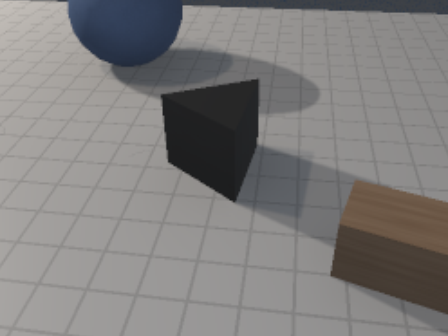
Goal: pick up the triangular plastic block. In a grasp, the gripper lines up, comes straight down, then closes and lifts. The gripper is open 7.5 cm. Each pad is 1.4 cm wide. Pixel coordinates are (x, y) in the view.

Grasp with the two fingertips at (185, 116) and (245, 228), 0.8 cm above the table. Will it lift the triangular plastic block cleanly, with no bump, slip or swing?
Yes.
